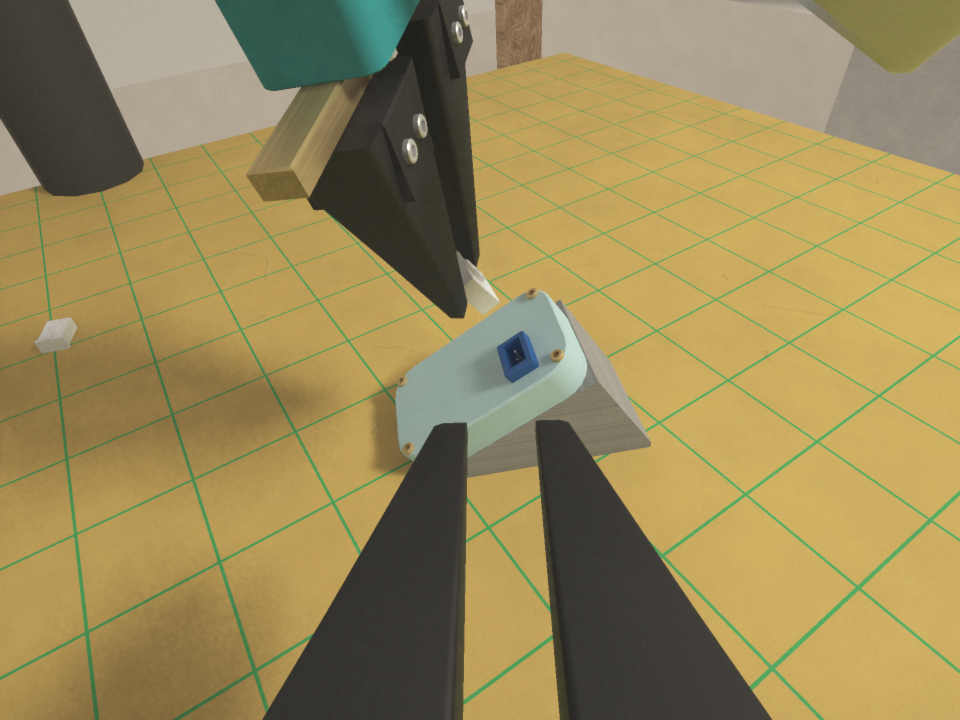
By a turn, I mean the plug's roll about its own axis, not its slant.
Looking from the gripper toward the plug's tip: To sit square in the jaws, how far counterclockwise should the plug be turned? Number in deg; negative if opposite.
-30
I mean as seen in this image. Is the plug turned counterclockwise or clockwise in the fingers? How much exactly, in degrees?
Counterclockwise, 30°
